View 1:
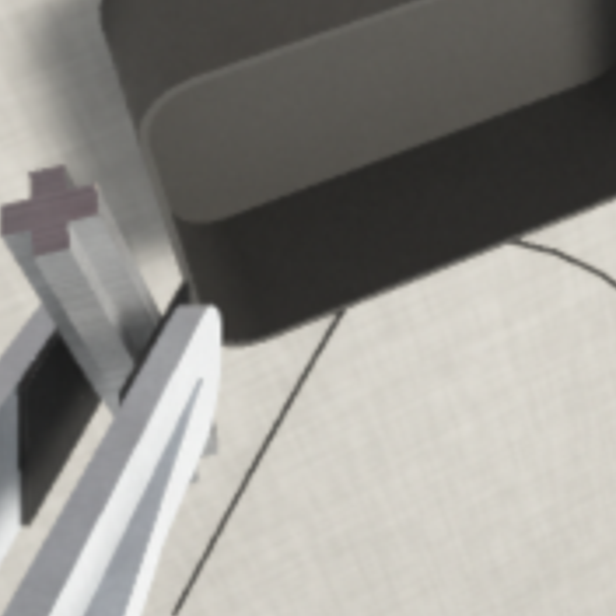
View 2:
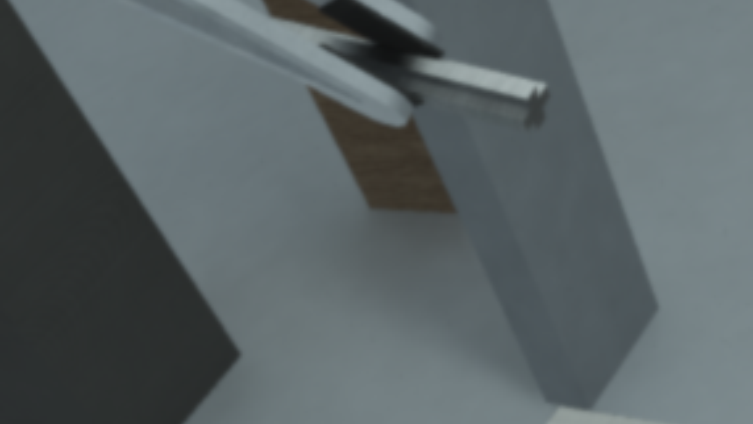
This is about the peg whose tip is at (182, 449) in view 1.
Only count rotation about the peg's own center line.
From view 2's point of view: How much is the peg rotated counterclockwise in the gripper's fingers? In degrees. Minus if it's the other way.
-17
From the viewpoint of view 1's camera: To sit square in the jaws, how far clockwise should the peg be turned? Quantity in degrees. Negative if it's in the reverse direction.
17
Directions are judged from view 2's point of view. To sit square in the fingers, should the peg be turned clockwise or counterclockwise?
counterclockwise
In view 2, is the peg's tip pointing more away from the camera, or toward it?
toward
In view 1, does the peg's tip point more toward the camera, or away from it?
away
